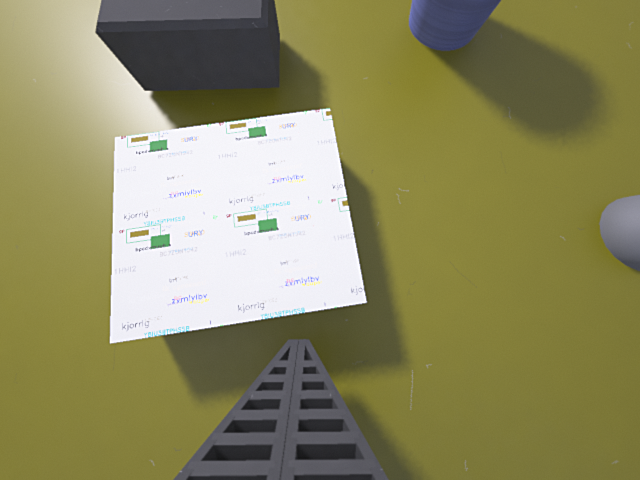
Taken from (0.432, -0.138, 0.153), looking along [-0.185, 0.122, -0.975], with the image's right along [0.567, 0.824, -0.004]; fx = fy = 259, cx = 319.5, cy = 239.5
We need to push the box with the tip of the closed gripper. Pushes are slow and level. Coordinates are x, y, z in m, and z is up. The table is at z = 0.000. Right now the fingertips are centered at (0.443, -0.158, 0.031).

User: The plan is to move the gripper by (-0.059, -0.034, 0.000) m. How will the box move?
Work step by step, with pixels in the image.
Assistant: The push goes from (299, 346) to (168, 279).
In the image, it goes mostly left.
The center of mass is at (242, 224). Projected to the push's height, it's at (234, 216).
The push's line passes below the center of mass.
Pushing left, below the center of mass, turns it clockwise.
Answer: It slides, and turns clockwise by about 25° (seen from above).

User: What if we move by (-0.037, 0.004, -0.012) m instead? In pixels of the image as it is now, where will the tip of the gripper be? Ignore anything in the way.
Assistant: (268, 274)

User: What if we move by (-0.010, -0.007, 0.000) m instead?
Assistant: (274, 335)

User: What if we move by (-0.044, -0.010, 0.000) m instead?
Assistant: (230, 276)

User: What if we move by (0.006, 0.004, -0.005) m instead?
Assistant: (314, 351)
